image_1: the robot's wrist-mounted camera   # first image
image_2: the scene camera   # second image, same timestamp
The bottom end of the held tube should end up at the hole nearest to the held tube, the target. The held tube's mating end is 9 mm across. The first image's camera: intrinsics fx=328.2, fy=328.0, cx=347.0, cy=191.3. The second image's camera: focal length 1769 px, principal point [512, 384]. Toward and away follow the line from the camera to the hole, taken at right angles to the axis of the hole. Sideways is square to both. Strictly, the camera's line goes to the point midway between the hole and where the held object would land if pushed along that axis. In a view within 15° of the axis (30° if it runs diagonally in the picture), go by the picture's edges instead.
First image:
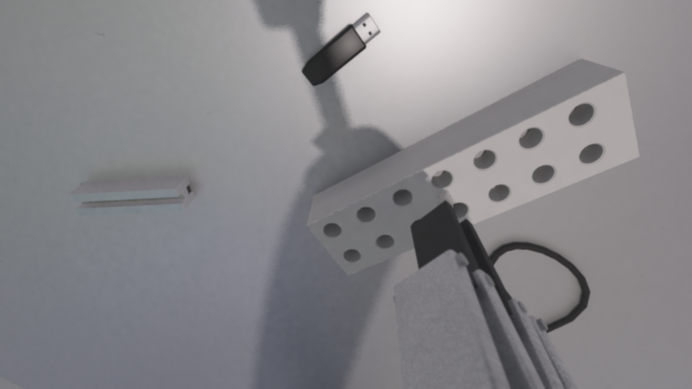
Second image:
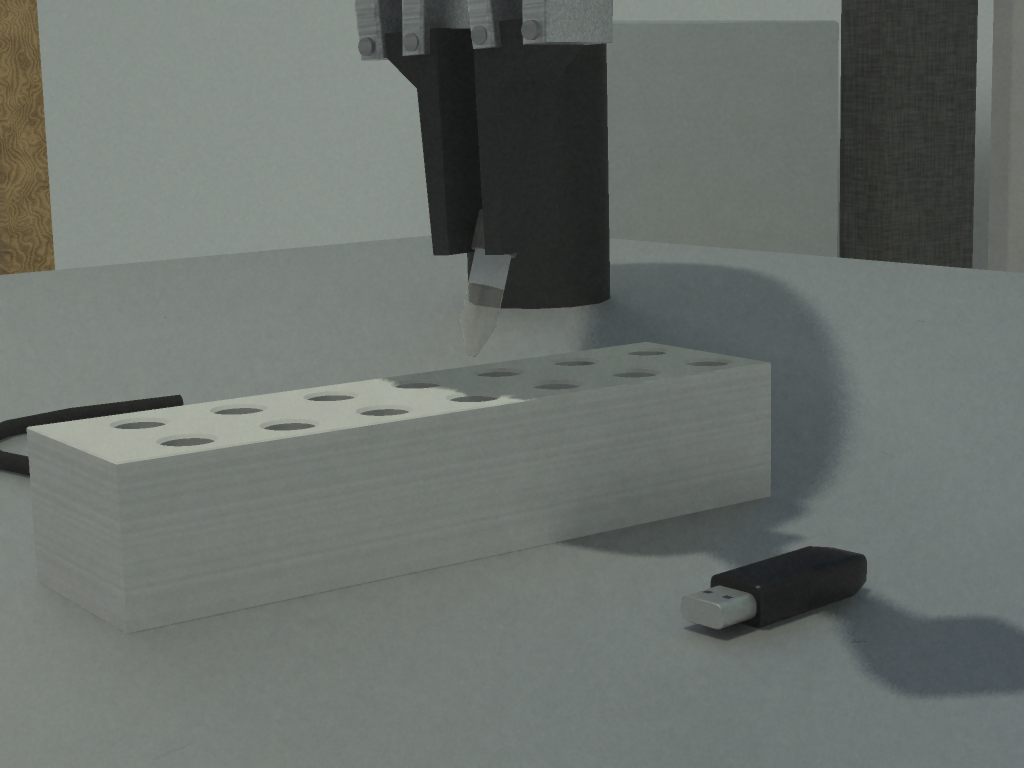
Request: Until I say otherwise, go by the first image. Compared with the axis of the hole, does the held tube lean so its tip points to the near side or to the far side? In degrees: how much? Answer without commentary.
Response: near side, 3.9°

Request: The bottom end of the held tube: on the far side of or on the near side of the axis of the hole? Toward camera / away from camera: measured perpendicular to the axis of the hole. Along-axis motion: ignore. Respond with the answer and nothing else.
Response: far side

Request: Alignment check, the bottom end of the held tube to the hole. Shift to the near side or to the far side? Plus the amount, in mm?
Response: near side, 1.1 mm

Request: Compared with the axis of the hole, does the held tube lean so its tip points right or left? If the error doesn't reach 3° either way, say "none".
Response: right

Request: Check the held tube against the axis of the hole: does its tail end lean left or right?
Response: left
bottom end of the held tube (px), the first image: [445, 190]
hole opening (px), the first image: [442, 180]
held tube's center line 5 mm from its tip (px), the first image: [445, 196]
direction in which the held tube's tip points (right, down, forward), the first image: [0.28, -0.66, 0.70]
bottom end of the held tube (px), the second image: [471, 356]
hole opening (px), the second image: [473, 397]
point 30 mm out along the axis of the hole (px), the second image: [470, 276]
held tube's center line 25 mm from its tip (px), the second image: [492, 257]
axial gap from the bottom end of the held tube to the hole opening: 10.1 mm
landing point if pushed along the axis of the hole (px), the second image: [472, 396]
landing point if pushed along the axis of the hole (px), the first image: [442, 182]
